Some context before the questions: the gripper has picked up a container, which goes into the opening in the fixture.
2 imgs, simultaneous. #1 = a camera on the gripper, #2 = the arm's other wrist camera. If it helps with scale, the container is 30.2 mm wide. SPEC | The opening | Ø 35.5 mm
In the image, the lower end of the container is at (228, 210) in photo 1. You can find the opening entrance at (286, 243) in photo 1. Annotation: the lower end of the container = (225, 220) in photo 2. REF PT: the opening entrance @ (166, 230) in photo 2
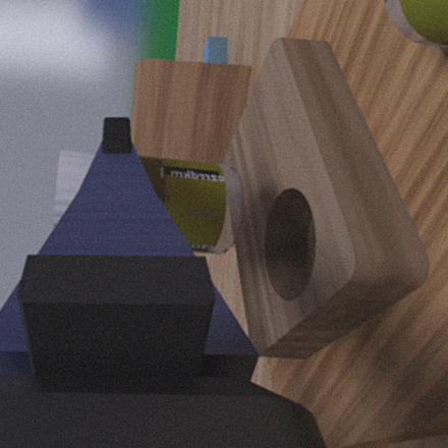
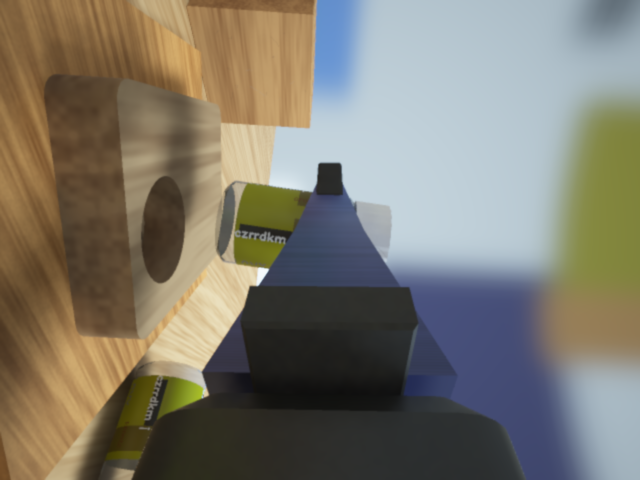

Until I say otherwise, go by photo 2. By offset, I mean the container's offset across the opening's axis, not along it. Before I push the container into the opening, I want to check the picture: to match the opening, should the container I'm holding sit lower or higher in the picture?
lower
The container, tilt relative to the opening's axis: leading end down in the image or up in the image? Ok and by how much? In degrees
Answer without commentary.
Up, 5°
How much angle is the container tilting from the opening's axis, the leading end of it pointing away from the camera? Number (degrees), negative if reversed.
0
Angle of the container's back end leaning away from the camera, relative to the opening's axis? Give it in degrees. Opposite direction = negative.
0
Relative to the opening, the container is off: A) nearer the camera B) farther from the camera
B
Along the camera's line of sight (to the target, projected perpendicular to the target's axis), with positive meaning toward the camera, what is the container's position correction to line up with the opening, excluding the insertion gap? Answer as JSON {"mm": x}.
{"mm": 12}
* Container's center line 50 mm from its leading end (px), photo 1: (80, 196)
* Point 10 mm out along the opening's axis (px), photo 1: (255, 241)
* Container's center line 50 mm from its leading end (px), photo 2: (361, 241)
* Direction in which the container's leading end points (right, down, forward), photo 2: [-0.99, -0.15, -0.01]
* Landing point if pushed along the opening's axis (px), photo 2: (179, 218)
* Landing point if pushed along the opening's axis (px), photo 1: (277, 213)
